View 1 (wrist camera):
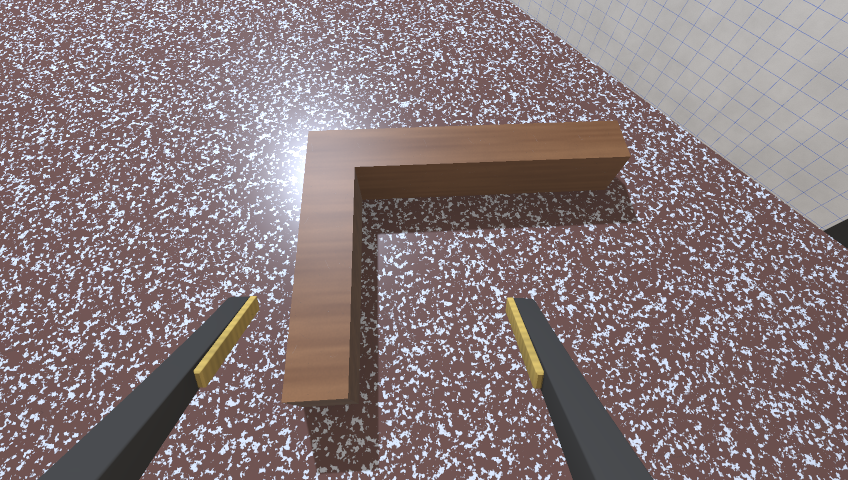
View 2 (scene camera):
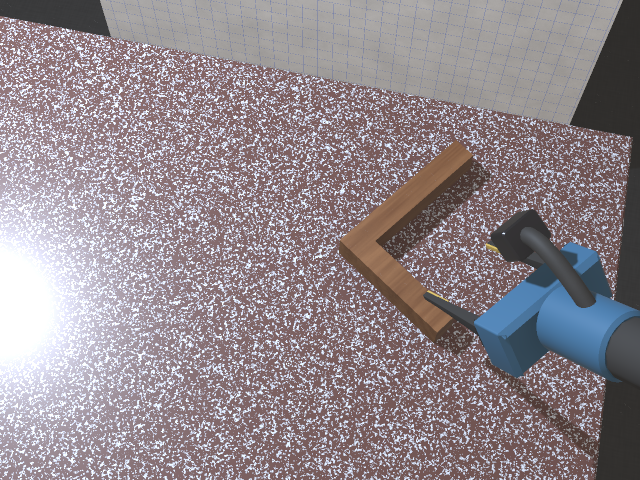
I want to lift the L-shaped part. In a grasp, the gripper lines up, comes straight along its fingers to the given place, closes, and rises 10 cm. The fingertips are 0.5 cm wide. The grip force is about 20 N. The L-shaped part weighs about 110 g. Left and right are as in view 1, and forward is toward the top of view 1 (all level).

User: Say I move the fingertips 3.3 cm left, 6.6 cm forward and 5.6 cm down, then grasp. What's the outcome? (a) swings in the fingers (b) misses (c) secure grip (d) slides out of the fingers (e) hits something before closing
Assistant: c
